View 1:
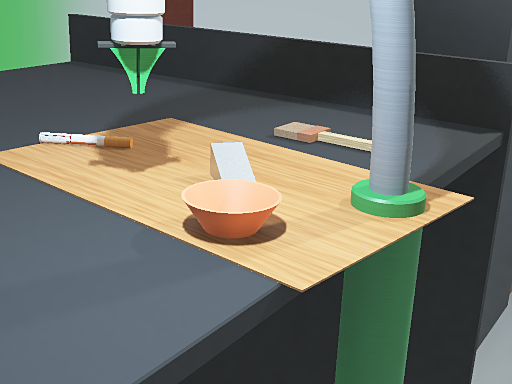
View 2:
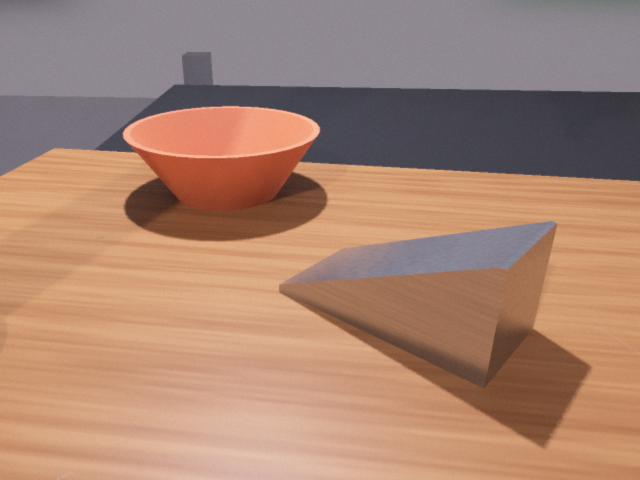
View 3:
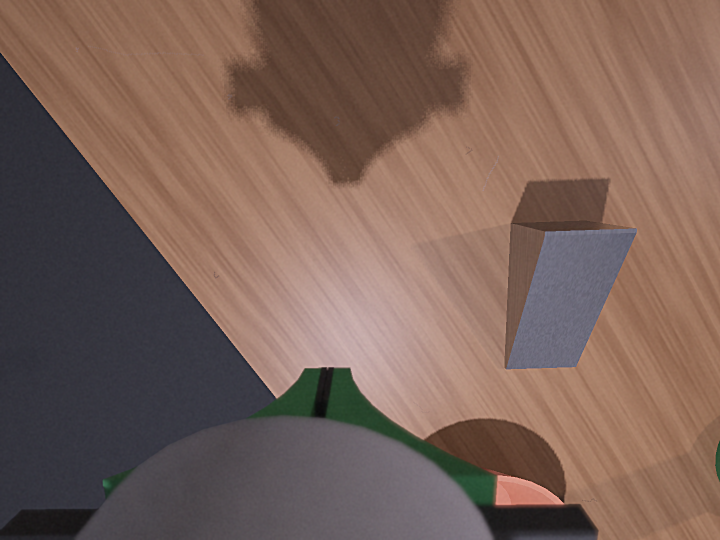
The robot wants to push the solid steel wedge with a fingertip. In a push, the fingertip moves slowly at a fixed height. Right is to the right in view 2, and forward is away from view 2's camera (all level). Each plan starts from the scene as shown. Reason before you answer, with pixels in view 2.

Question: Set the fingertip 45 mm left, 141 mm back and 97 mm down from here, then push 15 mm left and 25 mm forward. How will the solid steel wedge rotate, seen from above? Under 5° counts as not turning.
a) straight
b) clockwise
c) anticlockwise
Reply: Center of mass: (433, 287)
Path: (569, 354) to (491, 305)
Looking along the push, its line passes 1 mm right of the center of mass.
That leaves almost no lever to turn it.
Answer: a

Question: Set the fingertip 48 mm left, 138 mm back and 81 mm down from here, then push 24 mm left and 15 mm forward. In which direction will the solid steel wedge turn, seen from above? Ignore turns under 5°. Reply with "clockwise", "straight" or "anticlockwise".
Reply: Center of mass: (433, 287)
Path: (567, 301) to (468, 273)
Looking along the push, its line passes 24 mm left of the center of mass.
Pushing on the left turns it clockwise.
Answer: clockwise

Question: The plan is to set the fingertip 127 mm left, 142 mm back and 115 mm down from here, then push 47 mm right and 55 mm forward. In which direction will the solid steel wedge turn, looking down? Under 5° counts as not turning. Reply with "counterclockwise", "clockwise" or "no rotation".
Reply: Center of mass: (433, 287)
Path: (282, 400) to (412, 301)
Looking along the push, its line passes 9 mm left of the center of mass.
Pushing on the left turns it clockwise.
Answer: clockwise
